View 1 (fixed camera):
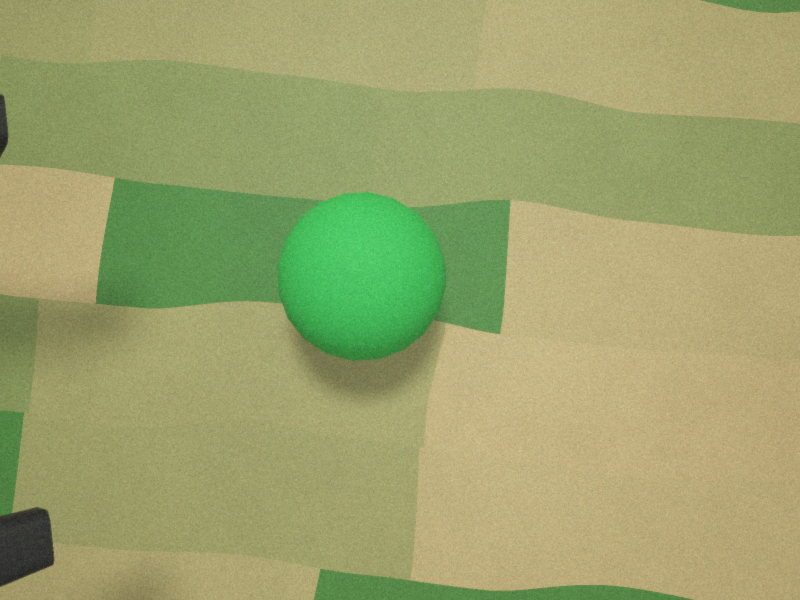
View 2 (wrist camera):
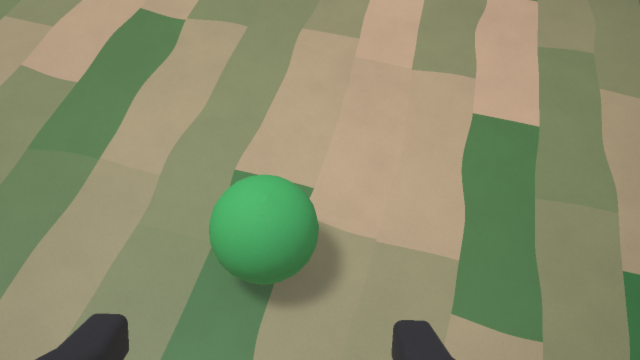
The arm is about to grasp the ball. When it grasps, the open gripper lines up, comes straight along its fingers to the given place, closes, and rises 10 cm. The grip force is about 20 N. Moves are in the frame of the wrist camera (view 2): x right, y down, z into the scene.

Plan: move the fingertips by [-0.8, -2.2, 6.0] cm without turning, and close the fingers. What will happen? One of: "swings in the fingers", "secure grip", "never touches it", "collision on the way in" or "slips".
slips

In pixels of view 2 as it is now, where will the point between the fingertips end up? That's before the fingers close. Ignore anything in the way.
[259, 231]
